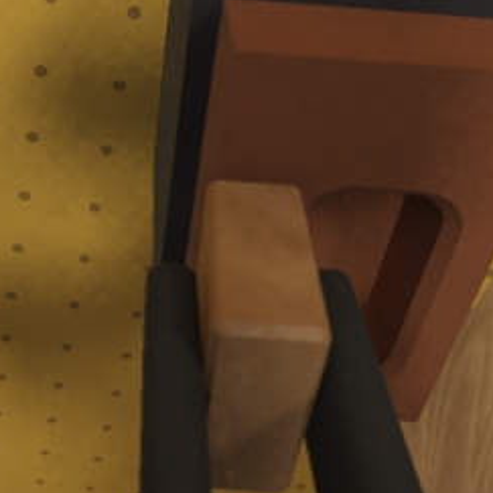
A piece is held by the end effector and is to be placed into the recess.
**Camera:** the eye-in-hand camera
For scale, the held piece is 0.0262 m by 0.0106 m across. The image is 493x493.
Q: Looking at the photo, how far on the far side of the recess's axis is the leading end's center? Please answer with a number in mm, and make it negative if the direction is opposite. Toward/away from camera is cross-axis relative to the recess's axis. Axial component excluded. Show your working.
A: Leading end at (241, 262), recess at (353, 299)
Gap along the axis ≈ 1.7 mm
Pushed straight in, it lands at (240, 252)
Its miss has a component of 68.3 px toward the camera
Scale that way ≈ 5.61 px/mm
Offset = 68.3 / 5.61 = 12.2 mm
=> -12.2
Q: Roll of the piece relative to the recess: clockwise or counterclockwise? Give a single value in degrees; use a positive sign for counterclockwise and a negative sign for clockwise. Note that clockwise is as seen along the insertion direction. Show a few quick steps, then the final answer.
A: Across its leading end, its midline runs from (205, 259) to (277, 264)
Matched to the recess, that would run from (205, 258) to (277, 265)
So it's rolled about 2° counterclockwise
=> 2
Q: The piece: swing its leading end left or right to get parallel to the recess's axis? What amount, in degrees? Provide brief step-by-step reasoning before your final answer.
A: Leading end at (241, 262)
20 mm back along its center line: (253, 409)
If it were straight, that would be at (263, 406)
The difference has a component of 10.8 px left
At about 10.2 px/mm, that's 10.8 / 10.2 = 1.1 mm
Its back end leans asin(1.1 / 20) = 3° that way, so its leading end points right
=> Left, 3°
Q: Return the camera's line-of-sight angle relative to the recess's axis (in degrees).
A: 49°
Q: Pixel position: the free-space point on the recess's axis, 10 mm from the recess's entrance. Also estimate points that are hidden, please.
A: (374, 362)
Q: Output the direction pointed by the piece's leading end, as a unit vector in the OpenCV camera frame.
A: [0.07, -0.53, 0.84]
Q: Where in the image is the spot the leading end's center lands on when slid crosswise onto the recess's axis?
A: (356, 309)
